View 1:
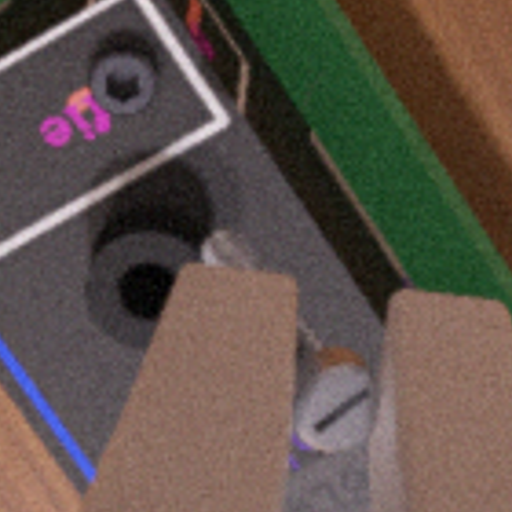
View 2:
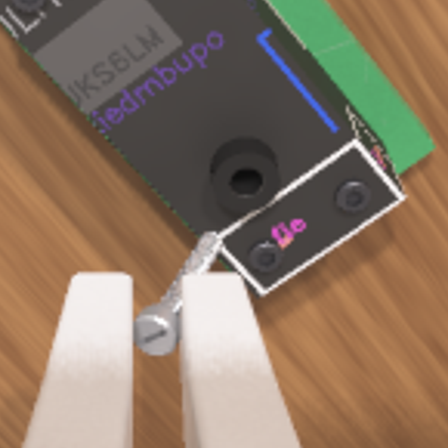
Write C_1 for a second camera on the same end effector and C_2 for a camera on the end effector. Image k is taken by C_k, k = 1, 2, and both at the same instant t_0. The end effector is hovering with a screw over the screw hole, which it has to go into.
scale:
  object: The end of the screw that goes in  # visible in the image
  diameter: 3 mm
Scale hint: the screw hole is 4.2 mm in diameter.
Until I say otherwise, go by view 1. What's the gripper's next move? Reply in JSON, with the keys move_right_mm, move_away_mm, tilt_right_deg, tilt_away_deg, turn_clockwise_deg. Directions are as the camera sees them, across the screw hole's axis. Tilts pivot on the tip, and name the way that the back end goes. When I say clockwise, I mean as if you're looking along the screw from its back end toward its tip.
{"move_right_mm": -4.5, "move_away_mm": 6.1, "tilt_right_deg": -21, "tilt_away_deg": 1, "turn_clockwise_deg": 0}
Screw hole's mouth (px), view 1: (149, 291)
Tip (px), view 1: (222, 248)
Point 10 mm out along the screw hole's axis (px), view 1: (137, 356)
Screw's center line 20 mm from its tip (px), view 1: (325, 388)
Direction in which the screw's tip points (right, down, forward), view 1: [-0.35, -0.31, 0.88]
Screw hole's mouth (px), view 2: (246, 183)
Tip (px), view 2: (212, 241)
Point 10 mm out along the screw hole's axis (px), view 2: (253, 221)
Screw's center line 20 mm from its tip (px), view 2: (160, 324)
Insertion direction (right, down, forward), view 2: [0.00, -0.36, 0.93]
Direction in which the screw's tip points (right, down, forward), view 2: [0.35, -0.34, 0.87]
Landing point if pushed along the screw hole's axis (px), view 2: (210, 222)
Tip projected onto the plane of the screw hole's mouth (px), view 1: (225, 220)
